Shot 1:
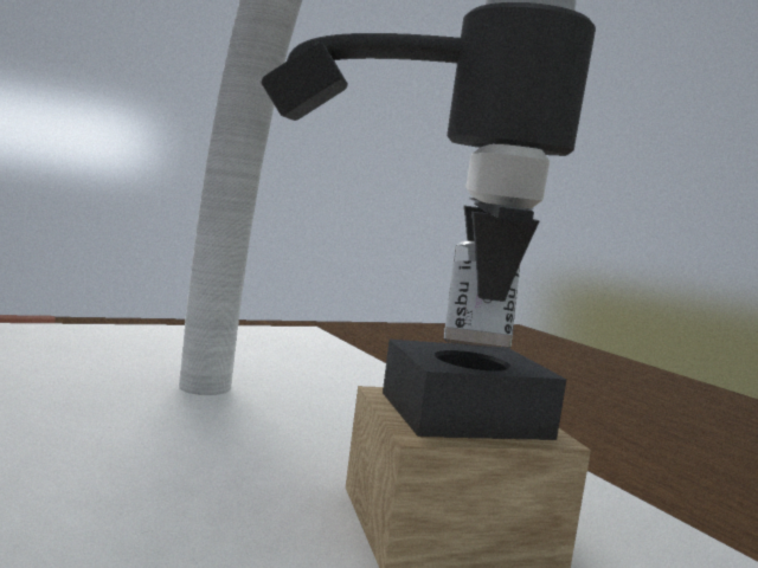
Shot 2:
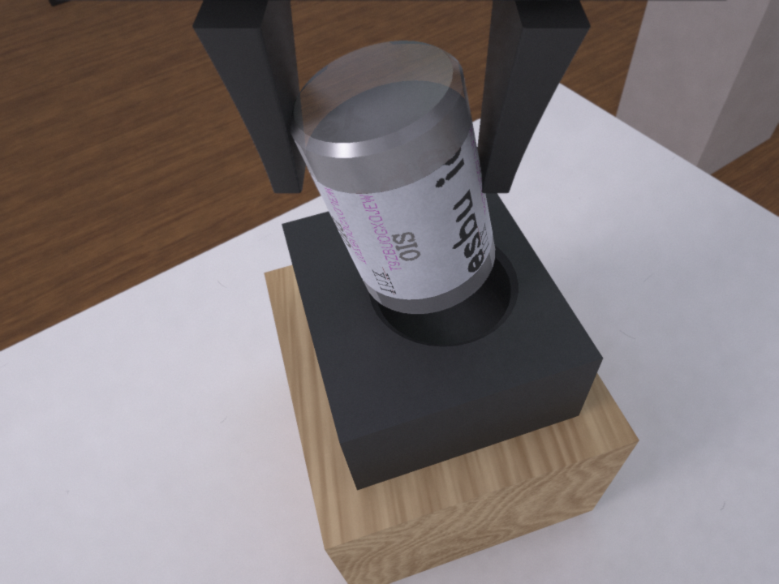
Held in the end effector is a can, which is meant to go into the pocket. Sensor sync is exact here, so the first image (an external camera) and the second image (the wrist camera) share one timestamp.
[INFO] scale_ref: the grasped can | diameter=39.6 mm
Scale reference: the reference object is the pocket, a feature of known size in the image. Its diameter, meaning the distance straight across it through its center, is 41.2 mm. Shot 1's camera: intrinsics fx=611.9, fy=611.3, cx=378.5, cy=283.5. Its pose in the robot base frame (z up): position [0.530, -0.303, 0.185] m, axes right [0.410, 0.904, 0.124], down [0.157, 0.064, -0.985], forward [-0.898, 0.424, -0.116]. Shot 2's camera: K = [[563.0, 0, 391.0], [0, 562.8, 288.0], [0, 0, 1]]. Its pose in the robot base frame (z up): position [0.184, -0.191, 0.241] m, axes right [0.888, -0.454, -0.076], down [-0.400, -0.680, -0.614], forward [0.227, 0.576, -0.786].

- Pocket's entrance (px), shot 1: [472, 360]
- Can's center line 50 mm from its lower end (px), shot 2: [383, 124]
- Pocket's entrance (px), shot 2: [442, 283]

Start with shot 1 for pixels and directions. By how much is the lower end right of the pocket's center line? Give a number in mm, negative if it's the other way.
1

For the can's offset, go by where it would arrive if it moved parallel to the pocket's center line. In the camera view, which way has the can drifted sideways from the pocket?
To the right

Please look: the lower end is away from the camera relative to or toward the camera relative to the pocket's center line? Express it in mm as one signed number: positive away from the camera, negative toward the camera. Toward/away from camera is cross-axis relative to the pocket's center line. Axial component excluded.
4

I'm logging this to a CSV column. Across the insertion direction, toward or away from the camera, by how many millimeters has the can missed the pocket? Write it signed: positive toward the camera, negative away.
-4
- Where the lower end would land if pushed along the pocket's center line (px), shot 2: [429, 279]
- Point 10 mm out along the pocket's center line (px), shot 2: [442, 262]
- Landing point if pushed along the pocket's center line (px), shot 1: [474, 358]
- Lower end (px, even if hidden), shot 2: [428, 262]
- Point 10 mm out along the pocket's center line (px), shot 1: [474, 343]
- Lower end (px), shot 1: [476, 345]
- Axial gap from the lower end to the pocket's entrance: 8 mm

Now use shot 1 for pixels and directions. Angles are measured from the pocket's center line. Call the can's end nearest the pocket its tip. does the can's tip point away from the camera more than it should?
no

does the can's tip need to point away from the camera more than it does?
yes
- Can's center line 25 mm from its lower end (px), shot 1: [481, 304]
